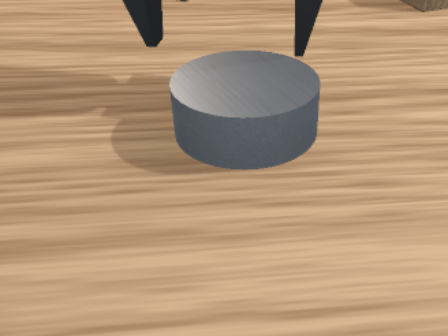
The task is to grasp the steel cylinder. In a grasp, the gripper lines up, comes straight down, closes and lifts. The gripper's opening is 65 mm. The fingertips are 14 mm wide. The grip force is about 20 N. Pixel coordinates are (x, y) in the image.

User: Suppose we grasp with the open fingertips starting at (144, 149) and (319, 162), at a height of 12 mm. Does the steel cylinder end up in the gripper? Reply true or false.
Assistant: false
